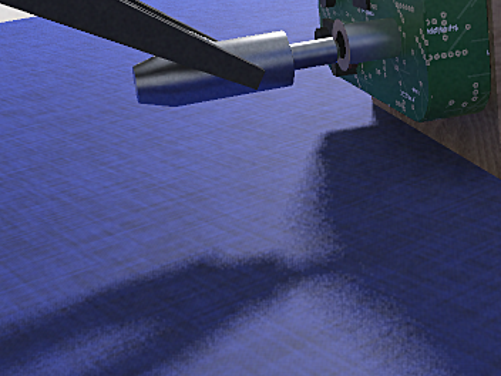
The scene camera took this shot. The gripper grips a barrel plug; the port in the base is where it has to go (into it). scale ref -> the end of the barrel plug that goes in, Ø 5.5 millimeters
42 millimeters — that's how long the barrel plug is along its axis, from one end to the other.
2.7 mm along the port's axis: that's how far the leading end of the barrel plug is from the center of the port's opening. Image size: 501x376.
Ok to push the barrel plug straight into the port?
Not yet. Move the barrel plug 0.8 mm toward the top of the picture and 5.2 mm to the far side. Then push it straight in.
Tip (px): (336, 49)
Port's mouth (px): (341, 44)
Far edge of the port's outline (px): (336, 45)
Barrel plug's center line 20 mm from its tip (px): (243, 65)
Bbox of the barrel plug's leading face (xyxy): [333, 40, 339, 58]
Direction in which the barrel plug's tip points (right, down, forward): [0.96, -0.16, 0.21]
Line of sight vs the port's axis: 72.6 deg
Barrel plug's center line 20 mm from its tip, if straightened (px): (243, 62)
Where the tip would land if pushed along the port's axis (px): (349, 47)
